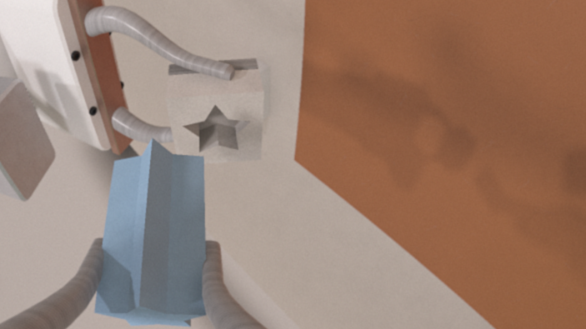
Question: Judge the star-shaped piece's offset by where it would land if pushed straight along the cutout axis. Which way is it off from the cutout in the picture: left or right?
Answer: Left
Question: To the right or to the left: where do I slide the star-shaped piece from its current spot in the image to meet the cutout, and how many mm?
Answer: To the right, 18.4 mm
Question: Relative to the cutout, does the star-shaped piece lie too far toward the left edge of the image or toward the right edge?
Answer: It lies too far toward the left edge.
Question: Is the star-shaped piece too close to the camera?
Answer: Yes.
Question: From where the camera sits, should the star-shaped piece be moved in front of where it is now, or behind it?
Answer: behind
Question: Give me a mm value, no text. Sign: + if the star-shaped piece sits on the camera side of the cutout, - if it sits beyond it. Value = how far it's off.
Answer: 18.3
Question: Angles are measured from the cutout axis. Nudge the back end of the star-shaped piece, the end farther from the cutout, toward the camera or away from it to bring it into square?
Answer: Toward the camera
